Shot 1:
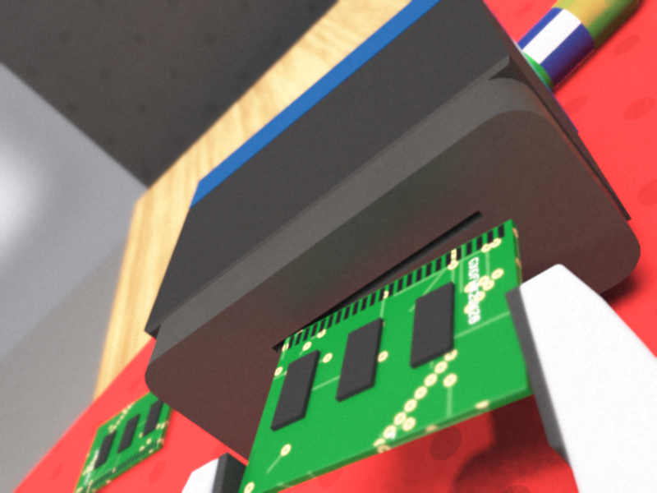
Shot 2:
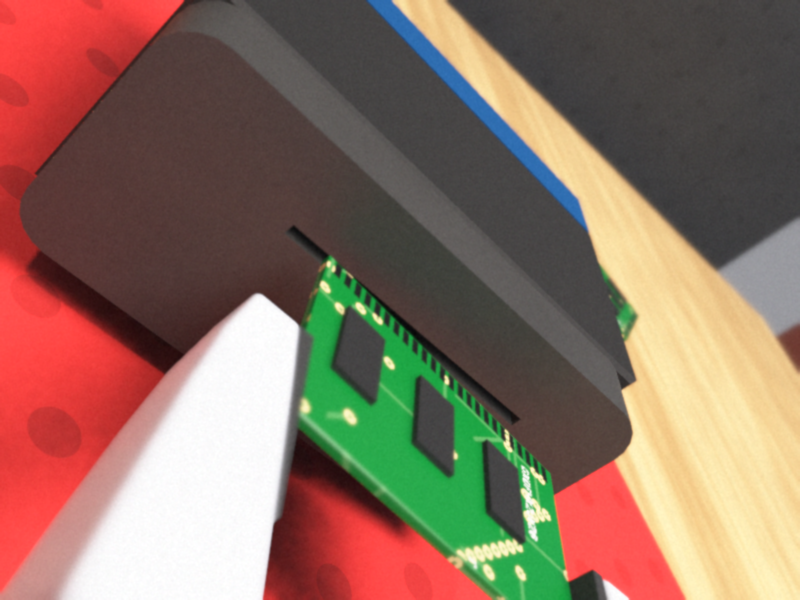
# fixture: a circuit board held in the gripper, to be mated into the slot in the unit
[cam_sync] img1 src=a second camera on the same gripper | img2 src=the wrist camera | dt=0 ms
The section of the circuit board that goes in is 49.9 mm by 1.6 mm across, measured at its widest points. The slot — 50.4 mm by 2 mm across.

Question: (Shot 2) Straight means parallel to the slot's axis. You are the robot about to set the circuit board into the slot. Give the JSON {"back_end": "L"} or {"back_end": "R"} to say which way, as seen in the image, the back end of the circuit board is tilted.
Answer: {"back_end": "L"}
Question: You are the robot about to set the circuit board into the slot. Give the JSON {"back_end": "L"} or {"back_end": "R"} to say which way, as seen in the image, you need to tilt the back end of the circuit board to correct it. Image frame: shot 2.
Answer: {"back_end": "R"}
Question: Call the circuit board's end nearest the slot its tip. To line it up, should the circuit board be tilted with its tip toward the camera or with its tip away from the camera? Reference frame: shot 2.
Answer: Tilt it 7.8° with its tip toward the camera.
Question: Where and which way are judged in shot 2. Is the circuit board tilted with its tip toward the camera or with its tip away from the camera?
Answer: It's tilted 7.8° with its tip away from the camera.
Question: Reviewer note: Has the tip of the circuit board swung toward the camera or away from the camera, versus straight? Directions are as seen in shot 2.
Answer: The tip has swung 7.8° away from the camera.
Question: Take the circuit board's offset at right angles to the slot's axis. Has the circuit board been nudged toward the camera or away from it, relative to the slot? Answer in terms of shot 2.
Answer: Away from it
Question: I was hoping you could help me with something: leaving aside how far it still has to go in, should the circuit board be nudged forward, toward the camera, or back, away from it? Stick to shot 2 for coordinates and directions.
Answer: forward
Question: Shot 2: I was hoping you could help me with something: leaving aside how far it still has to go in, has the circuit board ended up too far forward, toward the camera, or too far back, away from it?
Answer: back
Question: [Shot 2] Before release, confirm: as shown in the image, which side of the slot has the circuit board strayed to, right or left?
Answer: Right
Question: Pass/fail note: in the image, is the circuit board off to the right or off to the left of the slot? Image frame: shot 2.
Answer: Off to the right
